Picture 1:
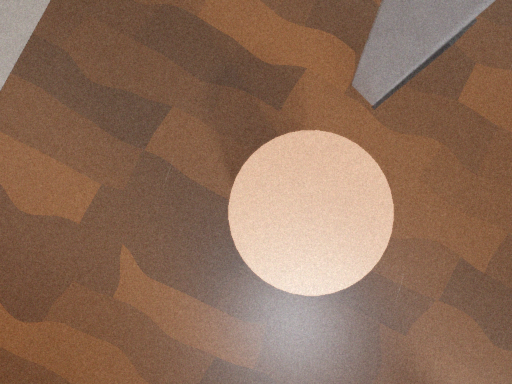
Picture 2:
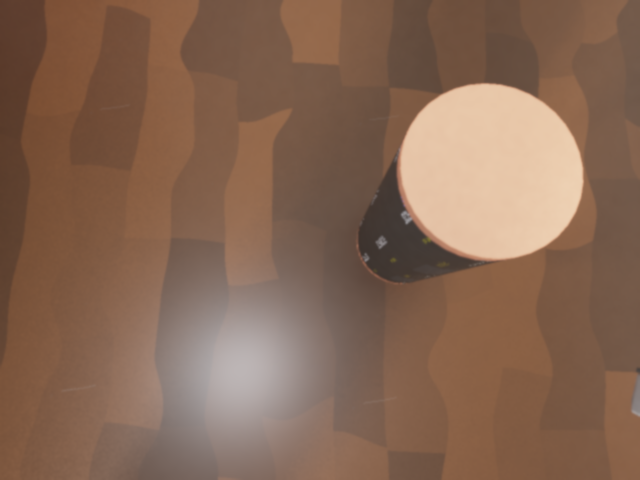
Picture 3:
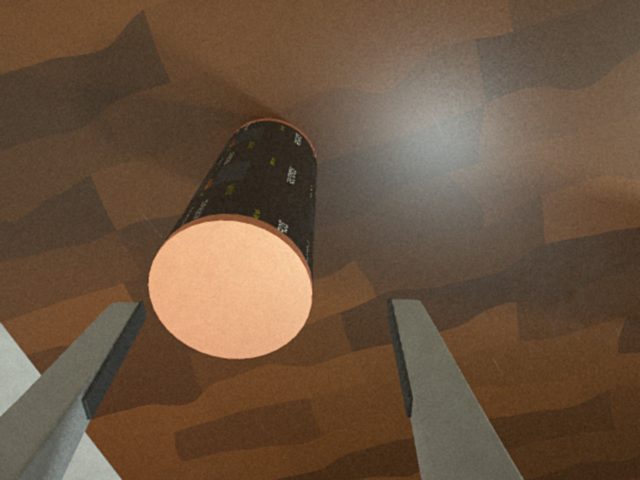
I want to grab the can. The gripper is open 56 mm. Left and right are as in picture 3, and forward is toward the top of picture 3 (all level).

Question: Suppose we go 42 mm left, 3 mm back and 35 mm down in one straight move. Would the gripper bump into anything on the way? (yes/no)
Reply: no
